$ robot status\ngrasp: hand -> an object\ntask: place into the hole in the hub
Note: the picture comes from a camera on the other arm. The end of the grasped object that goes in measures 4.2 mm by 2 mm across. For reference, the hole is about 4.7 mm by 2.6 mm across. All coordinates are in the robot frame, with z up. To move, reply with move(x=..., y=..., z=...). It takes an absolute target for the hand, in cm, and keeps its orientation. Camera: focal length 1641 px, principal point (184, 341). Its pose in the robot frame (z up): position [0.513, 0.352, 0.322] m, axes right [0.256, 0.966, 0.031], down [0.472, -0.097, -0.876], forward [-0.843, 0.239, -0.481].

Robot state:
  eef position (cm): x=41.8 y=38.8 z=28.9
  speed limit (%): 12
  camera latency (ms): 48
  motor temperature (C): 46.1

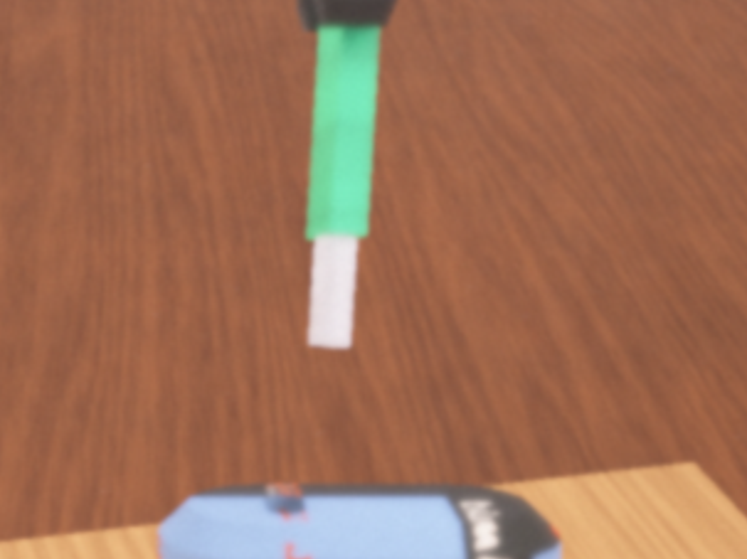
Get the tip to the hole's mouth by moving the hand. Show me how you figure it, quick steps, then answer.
Now at x=41.8 y=38.8 z=28.9
Move by x=0.2 y=-0.3 z=-1.0
x: 41.8 + 0.2 = 42.0
y: 38.8 - 0.3 = 38.5
z: 28.9 - 1.0 = 27.9
Answer: move(x=42.0, y=38.5, z=27.9)
